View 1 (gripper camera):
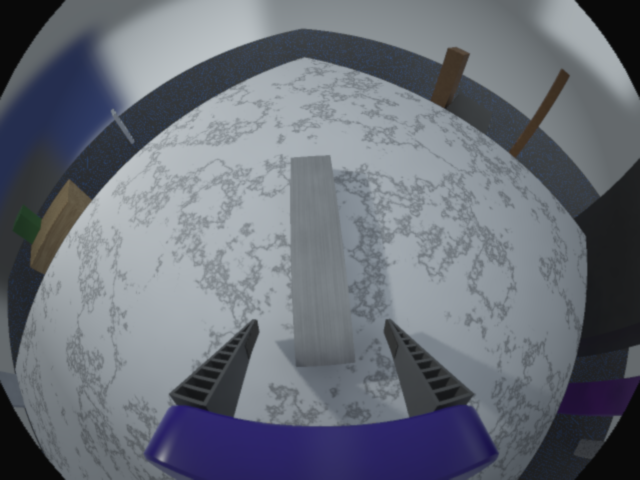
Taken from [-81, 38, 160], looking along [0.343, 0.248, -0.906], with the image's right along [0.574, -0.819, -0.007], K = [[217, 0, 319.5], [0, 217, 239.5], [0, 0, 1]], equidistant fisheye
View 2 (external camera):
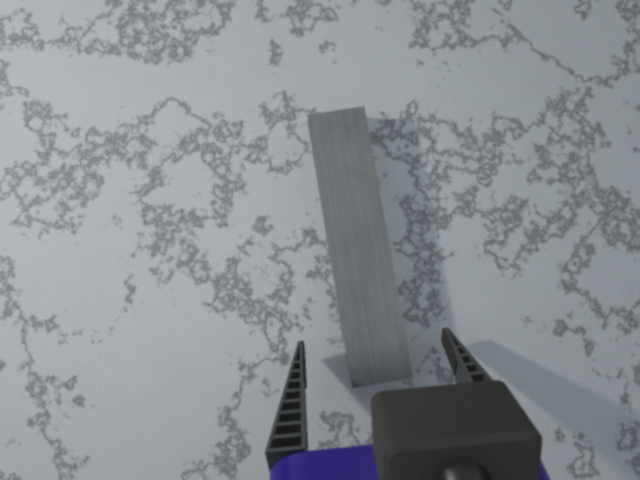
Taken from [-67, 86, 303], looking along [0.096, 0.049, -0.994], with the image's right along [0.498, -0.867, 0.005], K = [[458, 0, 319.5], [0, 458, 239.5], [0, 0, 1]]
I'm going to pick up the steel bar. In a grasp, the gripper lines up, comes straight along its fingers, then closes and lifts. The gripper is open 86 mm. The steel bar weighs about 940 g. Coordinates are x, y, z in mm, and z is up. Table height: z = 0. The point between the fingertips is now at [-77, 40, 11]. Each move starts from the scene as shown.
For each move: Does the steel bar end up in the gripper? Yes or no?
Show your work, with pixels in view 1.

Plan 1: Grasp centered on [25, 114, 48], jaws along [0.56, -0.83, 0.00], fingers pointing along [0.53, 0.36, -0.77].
Open fingertips: [264, 149] and [374, 150]
Their height above the table: 48 mm
Way in: clear.
Between the pads: nothing. They close 33 mm short of it.
Answer: No

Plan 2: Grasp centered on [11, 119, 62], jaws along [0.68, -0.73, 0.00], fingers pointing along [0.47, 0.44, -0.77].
Open fingertips: [240, 150] and [360, 137]
Their height above the table: 62 mm
Way in: clear.
Between the pads: nothing. They close 52 mm short of it.
Answer: No
